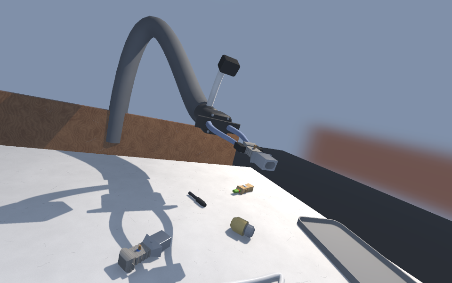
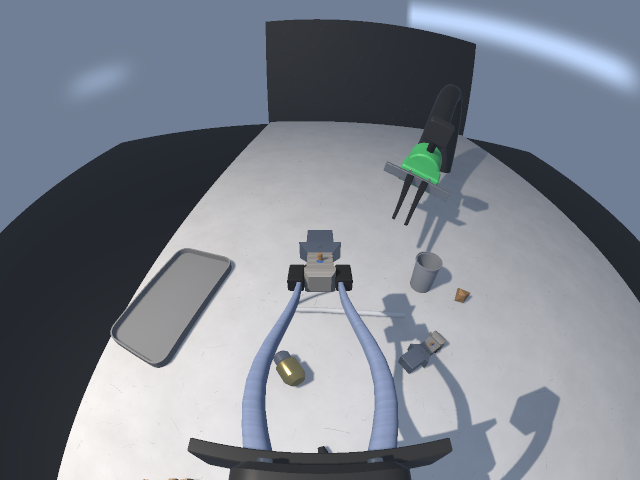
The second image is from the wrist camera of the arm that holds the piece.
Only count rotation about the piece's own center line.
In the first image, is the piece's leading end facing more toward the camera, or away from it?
toward
